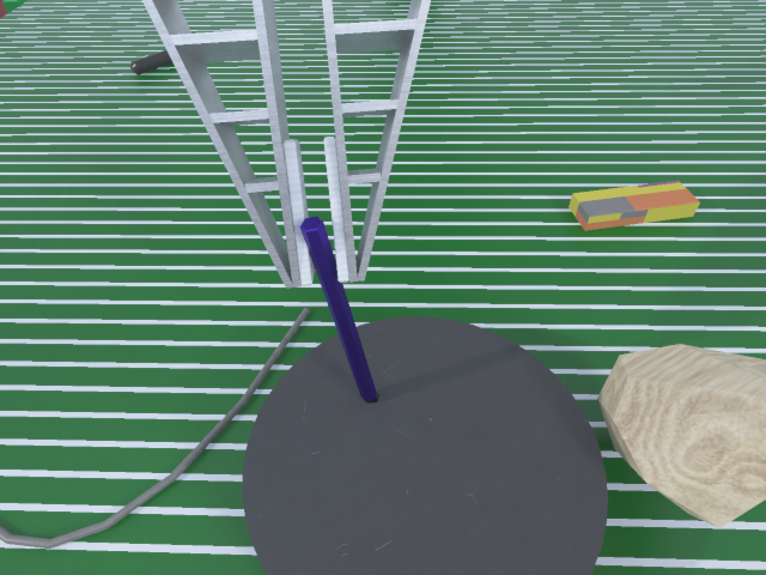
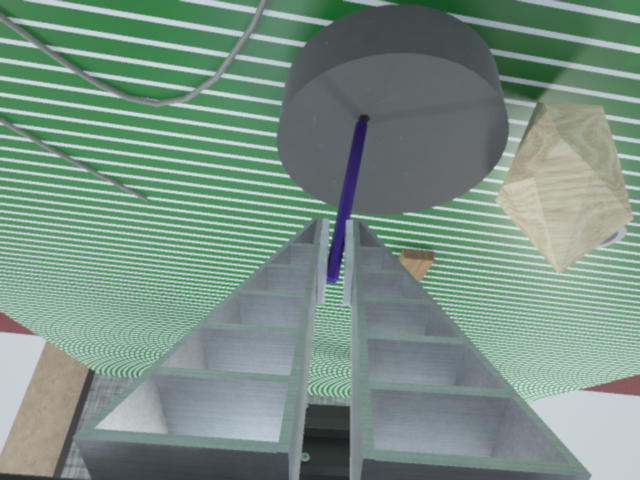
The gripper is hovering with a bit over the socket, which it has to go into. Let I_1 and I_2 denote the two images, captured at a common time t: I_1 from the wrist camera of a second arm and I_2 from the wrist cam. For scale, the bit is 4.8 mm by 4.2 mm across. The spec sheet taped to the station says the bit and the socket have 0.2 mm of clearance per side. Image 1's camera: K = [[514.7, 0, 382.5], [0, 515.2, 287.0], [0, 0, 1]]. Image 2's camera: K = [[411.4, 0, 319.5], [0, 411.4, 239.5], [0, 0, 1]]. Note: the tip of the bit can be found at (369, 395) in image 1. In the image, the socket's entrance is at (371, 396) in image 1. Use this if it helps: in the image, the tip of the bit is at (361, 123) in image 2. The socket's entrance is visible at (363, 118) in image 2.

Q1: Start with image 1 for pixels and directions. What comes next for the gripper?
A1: Tilt the bit's tail end 7° to the right and 2° further from the camera, pivoting on its tip. Move the bit 0.7 mm to the right and 0.9 mm further from the camera. Then push it straight in.
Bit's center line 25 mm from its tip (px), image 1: (353, 348)
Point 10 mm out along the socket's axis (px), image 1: (370, 377)
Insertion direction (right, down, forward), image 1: [0.02, 0.69, 0.72]
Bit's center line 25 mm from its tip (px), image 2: (352, 173)
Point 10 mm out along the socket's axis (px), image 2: (363, 137)
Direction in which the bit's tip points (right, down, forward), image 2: [0.19, -0.87, 0.46]
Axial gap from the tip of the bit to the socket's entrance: 1.8 mm
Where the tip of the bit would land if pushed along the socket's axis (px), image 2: (362, 120)
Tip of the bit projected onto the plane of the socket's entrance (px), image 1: (369, 399)
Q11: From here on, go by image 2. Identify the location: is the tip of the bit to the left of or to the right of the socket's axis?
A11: Left
